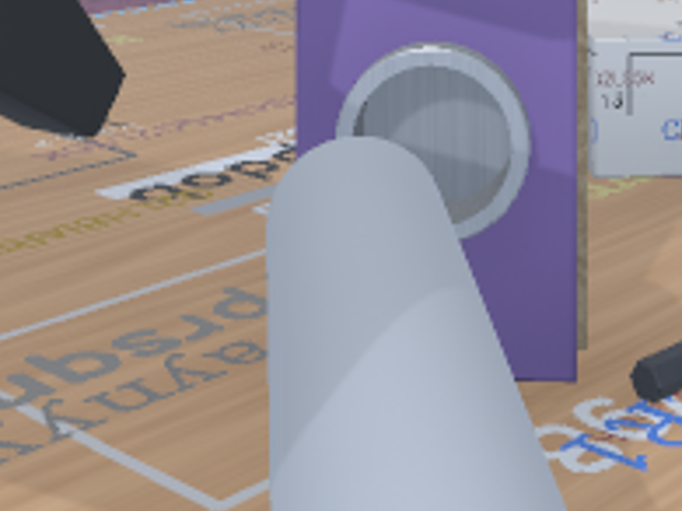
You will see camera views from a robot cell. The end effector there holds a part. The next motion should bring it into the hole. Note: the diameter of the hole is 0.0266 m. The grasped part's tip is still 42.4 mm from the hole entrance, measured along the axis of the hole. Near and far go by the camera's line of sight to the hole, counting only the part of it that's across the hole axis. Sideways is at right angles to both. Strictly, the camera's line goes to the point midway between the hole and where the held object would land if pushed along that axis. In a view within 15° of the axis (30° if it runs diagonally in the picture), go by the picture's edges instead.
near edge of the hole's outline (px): [462, 72]
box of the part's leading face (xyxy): [267, 136, 443, 313]
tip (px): [355, 224]
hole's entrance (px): [431, 146]
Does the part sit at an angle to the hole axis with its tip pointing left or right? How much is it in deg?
11° left
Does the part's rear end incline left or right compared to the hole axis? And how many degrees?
11° right
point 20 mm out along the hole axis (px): [418, 180]
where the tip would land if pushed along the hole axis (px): [393, 144]
